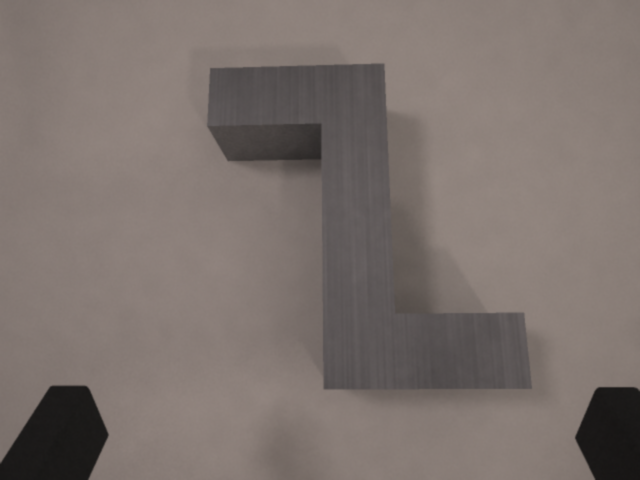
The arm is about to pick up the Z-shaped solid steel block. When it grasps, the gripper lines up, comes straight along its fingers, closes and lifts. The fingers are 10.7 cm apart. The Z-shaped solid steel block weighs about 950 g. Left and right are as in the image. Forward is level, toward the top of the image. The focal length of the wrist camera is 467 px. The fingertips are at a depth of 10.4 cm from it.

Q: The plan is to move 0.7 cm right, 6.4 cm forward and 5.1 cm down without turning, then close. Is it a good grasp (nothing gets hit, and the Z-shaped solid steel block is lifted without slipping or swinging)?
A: Yes.

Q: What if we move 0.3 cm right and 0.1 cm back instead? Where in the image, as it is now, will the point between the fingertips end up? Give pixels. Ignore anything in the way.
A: (350, 419)

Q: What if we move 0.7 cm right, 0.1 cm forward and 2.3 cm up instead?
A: (379, 426)

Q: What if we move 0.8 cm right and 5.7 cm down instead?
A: (361, 389)

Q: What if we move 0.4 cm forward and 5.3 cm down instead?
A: (337, 376)

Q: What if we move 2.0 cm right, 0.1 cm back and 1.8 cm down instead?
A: (413, 405)

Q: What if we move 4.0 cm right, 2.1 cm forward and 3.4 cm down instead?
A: (472, 324)
